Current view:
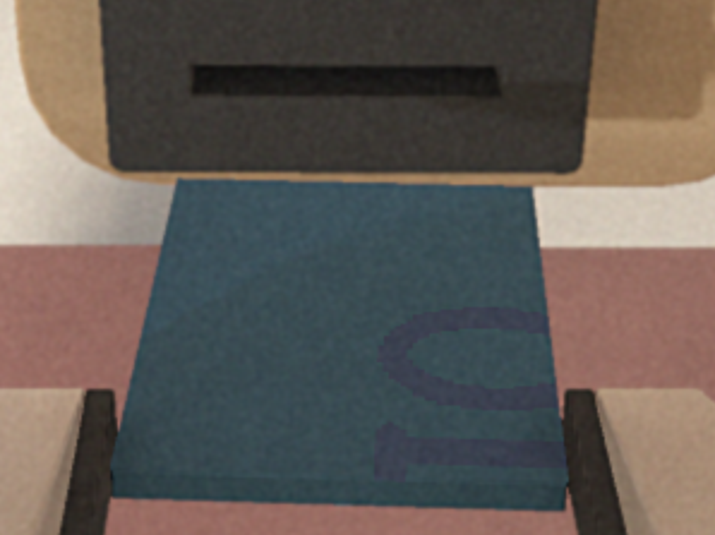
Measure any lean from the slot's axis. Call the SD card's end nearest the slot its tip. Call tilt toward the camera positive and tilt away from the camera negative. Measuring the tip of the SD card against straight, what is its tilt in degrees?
+2°
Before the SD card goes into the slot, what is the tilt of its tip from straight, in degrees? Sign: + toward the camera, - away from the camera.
+2°
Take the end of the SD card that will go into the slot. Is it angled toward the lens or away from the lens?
Toward the lens
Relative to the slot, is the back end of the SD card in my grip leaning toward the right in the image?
No
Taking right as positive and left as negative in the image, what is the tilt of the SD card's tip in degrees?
3°
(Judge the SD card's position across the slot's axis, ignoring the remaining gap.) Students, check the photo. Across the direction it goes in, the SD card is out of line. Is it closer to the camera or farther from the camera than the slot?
Closer
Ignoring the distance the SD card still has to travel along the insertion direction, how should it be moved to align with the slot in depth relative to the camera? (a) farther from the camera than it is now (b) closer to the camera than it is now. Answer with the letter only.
a
